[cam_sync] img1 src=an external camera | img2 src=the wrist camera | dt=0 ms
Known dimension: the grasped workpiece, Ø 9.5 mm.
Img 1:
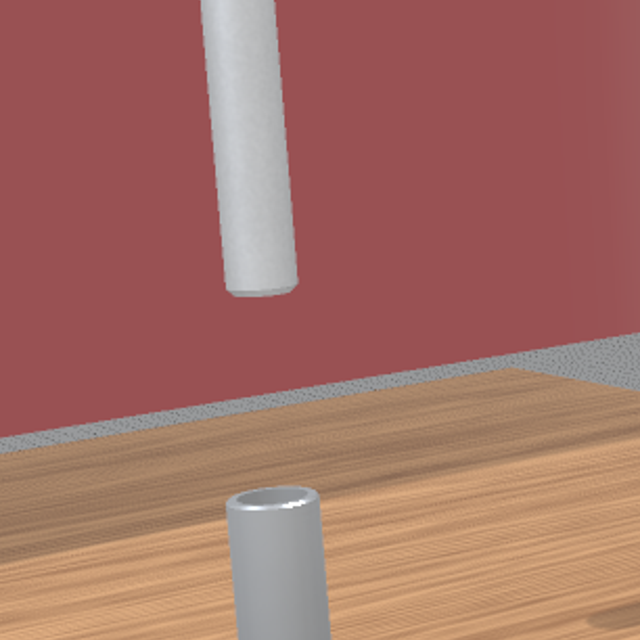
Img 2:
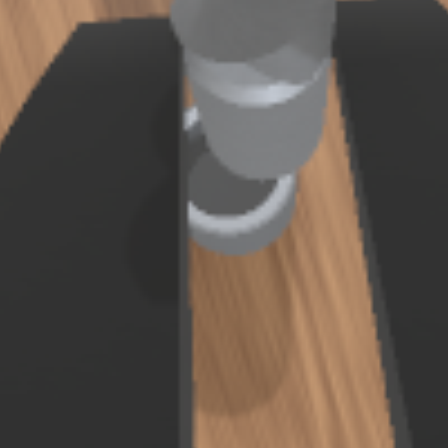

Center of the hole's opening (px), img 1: (272, 496)
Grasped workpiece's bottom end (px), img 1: (262, 293)
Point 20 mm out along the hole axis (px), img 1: (259, 351)
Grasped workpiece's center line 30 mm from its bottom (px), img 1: (242, 64)
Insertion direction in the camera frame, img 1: [0.06, 0.99, 0.15]
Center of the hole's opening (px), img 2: (227, 164)
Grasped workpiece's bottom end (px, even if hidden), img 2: (263, 121)
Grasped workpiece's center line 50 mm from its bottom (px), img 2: (254, 20)
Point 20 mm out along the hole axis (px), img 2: (220, 139)
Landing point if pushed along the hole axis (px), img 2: (267, 158)
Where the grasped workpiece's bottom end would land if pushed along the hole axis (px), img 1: (280, 501)
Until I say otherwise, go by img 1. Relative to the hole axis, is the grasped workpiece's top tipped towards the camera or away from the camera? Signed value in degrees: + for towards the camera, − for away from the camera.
0
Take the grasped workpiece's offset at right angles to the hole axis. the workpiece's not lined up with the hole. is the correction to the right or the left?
to the left
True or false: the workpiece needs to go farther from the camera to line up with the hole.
True
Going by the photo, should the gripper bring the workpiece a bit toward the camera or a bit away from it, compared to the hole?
A bit away from the camera, 3.5 mm.
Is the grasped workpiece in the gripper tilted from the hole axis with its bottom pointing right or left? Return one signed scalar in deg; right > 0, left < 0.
0
